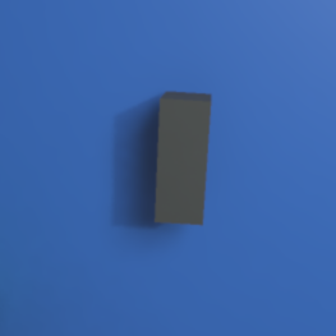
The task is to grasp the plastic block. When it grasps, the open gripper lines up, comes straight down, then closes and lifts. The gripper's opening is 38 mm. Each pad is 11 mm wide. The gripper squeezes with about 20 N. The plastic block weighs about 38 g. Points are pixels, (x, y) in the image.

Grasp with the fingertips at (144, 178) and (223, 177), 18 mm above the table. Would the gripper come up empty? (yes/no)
no
